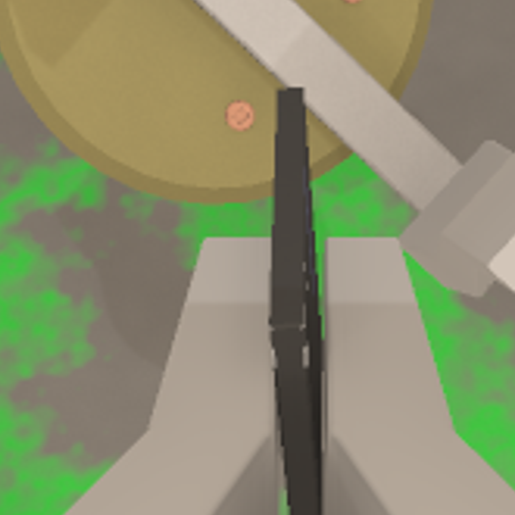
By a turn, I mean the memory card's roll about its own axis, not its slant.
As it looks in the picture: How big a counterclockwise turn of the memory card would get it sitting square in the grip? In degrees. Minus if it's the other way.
-4

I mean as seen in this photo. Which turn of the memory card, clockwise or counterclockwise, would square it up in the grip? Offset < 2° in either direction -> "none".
Clockwise

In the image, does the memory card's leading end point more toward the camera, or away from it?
Away

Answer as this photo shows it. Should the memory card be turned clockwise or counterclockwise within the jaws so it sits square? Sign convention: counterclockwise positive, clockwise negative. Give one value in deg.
-4

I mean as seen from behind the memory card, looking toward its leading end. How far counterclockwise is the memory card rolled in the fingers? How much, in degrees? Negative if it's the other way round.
4
